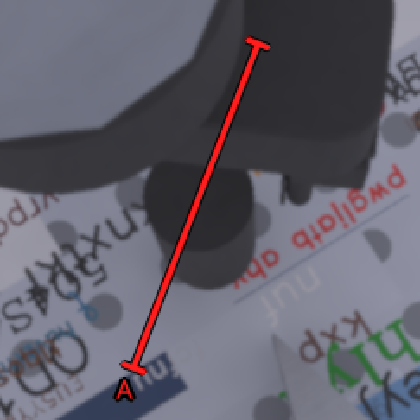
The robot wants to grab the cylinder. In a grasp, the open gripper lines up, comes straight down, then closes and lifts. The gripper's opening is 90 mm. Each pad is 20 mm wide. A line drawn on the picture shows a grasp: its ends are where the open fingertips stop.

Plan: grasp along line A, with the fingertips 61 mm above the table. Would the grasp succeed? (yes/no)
yes
